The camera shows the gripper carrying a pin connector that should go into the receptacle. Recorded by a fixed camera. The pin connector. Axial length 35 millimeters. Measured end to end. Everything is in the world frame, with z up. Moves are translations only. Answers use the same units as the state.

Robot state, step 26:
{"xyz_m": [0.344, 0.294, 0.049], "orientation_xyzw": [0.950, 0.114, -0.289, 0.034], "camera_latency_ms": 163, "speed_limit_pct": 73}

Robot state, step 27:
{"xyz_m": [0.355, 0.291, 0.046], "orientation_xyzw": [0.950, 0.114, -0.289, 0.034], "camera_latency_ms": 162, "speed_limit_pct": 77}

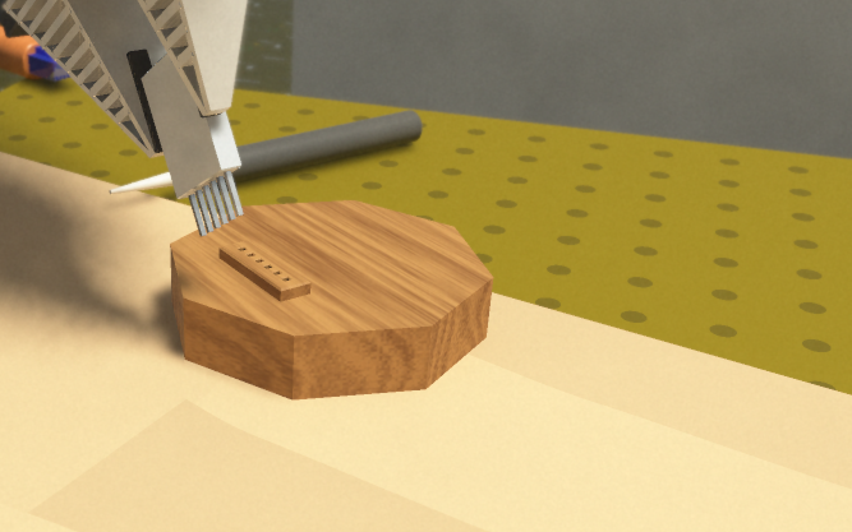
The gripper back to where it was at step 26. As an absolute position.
[0.344, 0.294, 0.049]
